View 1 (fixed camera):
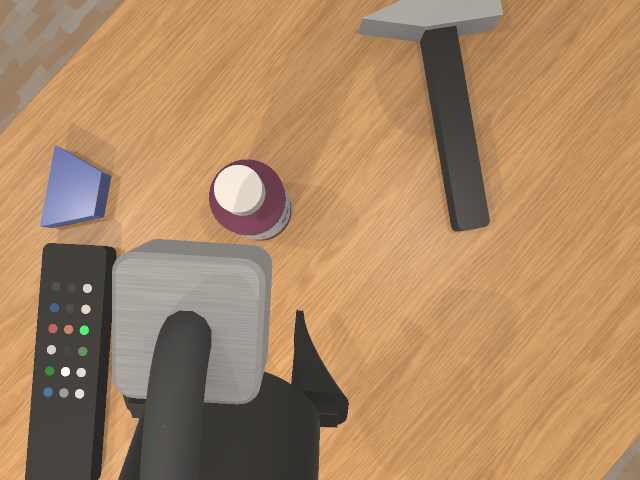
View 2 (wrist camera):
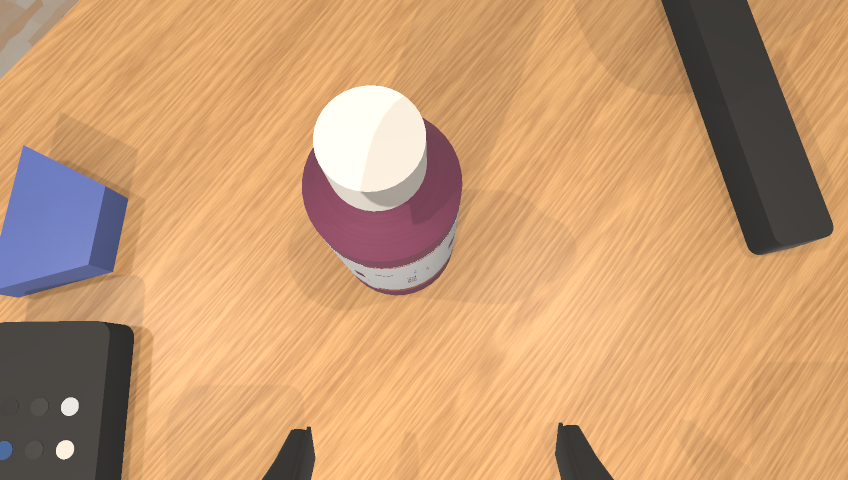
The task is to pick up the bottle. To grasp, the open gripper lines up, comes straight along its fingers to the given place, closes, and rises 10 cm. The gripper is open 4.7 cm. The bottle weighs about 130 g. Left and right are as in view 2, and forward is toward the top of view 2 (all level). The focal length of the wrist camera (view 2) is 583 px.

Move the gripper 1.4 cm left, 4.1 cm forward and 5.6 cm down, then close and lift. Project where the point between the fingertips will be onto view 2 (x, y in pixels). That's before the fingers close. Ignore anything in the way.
(388, 274)

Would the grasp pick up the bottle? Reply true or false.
false
